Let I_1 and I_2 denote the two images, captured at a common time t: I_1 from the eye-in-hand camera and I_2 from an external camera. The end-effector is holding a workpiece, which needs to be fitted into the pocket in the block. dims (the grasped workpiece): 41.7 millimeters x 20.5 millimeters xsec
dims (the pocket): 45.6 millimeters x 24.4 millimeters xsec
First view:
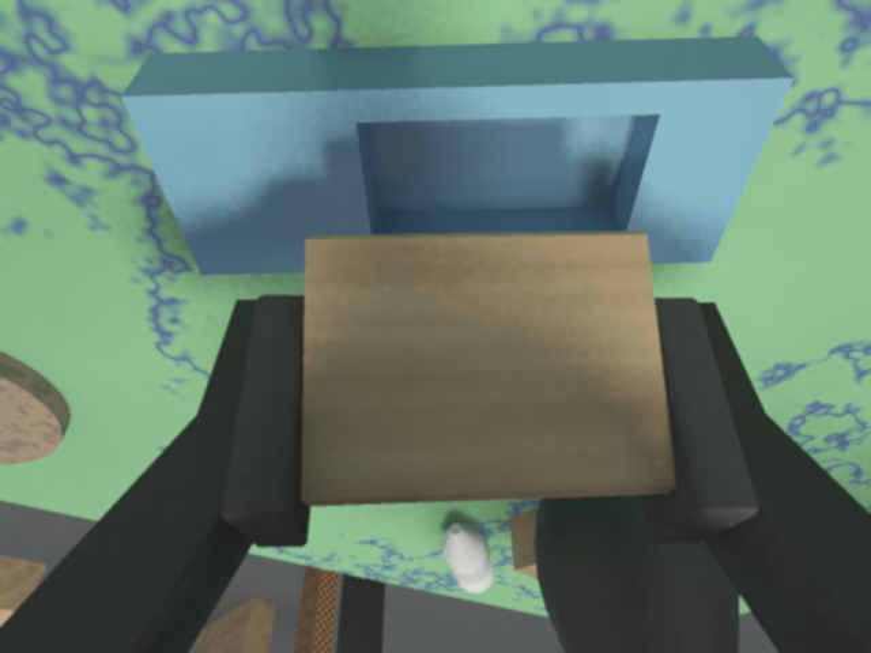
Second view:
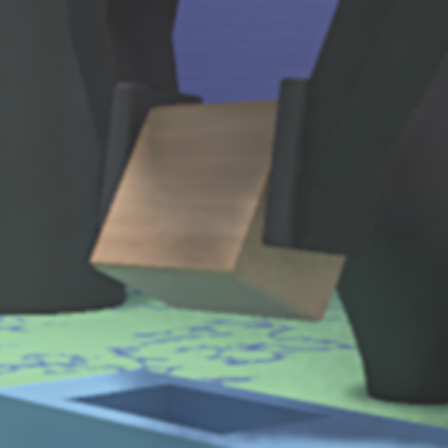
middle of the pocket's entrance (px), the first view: (502, 186)
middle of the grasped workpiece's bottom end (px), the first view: (469, 258)
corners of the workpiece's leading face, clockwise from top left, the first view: (313, 235), (637, 230), (591, 276), (333, 281)
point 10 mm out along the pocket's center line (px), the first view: (508, 225)
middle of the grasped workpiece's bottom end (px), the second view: (200, 294)
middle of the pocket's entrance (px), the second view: (193, 407)
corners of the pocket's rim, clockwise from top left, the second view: (61, 399), (169, 383), (333, 416), (221, 435)
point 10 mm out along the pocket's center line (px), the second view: (192, 350)
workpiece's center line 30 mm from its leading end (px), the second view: (260, 135)
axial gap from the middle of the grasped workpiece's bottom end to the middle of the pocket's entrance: 20.7 mm
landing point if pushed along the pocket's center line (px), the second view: (202, 414)
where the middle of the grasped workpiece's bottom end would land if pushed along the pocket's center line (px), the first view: (463, 171)
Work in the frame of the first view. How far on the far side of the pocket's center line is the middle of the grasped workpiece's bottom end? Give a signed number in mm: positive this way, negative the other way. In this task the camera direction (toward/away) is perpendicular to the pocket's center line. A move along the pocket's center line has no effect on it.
-3.9
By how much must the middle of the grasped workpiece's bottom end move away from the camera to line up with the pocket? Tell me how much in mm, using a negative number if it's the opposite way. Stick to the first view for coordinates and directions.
3.9
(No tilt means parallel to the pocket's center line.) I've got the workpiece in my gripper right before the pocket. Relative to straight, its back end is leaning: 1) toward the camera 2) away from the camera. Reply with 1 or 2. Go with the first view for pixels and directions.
2
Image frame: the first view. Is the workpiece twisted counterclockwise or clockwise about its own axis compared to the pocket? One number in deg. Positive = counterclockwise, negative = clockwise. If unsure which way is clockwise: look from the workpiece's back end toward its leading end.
-3.1
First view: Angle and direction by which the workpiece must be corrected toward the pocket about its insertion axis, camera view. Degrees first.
3.1° counterclockwise
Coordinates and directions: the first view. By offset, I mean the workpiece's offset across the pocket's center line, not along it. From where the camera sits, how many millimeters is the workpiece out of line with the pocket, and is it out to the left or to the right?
6.1 mm, to the left
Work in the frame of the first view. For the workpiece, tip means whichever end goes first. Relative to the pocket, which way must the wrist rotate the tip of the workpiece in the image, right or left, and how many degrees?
Left, 2.8 degrees
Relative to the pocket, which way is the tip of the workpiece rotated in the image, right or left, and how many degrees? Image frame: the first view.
Right, 2.8 degrees
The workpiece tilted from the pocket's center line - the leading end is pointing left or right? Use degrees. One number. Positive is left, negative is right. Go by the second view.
21.1
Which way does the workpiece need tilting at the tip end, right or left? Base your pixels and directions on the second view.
Right
